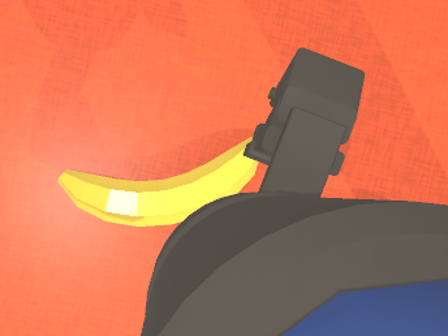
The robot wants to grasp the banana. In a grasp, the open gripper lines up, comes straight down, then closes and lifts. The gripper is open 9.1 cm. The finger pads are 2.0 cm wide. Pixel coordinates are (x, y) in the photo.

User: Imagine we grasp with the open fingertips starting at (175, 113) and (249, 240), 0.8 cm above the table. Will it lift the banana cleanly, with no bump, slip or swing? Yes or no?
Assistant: Yes
